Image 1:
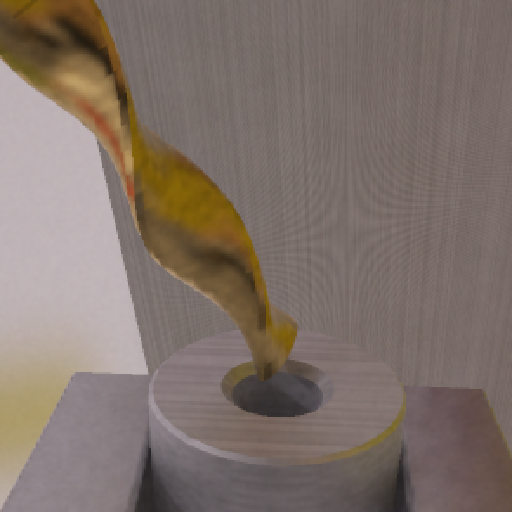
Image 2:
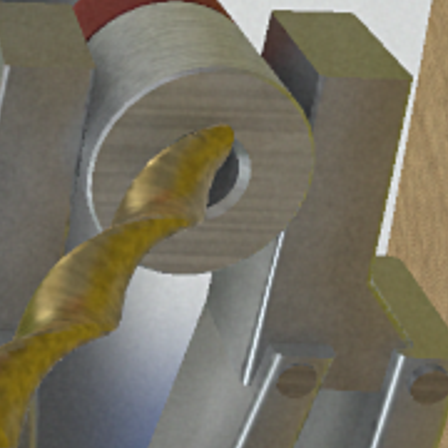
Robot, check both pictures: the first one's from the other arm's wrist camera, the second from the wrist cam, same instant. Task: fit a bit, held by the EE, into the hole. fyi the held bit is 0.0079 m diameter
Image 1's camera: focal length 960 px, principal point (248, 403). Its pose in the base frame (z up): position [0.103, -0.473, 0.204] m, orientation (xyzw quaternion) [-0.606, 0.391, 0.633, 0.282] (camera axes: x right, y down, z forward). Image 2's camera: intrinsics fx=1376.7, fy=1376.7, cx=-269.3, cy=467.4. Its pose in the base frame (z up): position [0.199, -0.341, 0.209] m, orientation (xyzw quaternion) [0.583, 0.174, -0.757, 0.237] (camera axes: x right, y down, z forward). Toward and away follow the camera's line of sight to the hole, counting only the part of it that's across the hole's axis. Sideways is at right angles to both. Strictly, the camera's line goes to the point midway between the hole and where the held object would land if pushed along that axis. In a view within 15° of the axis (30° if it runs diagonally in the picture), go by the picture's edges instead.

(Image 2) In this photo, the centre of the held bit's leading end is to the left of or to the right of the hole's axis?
right
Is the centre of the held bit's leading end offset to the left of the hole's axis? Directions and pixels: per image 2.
no
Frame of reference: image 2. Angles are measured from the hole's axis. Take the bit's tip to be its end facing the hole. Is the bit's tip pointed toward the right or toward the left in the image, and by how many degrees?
Toward the right, 31°
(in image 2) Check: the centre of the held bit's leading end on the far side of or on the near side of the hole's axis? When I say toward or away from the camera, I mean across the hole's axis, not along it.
near side
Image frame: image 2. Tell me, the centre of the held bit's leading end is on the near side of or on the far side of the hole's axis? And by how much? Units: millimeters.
near side, 2.7 mm
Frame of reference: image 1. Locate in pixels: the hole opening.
(277, 386)
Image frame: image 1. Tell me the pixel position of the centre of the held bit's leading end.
(277, 348)
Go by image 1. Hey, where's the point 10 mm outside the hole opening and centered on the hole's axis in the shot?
(282, 284)
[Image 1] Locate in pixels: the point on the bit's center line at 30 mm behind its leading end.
(76, 70)
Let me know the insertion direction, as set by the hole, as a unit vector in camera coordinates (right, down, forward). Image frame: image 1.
[-0.02, 0.84, 0.54]
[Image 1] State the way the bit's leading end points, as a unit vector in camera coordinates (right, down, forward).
[0.50, 0.64, 0.58]
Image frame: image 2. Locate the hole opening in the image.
(200, 176)
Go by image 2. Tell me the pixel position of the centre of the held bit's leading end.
(208, 153)
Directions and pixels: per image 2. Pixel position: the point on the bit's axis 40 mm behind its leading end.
(28, 364)
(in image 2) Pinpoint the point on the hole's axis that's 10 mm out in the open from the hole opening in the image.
(220, 215)
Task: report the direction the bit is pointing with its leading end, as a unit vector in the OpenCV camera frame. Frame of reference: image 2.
[0.58, -0.58, 0.57]
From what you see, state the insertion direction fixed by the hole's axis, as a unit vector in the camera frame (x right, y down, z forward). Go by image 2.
[0.08, -0.56, 0.83]
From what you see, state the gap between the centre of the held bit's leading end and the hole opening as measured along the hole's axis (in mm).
2.0 mm
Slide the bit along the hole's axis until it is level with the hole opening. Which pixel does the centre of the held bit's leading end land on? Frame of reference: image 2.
(204, 146)
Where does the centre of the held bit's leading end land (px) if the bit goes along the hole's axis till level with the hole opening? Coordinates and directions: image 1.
(276, 367)
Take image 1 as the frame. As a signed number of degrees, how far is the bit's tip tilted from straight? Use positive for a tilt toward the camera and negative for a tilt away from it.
-11°
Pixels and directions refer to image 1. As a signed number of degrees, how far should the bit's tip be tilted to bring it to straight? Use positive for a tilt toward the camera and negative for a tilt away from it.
+11°
